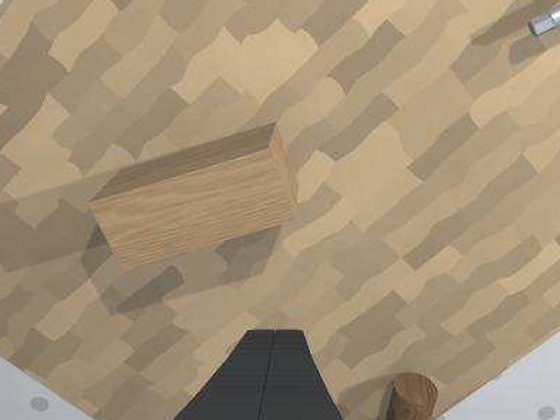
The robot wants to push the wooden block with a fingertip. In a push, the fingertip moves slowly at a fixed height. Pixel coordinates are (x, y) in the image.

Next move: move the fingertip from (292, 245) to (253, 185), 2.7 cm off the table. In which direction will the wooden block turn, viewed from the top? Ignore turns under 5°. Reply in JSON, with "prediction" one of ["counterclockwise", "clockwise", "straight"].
{"prediction": "counterclockwise"}
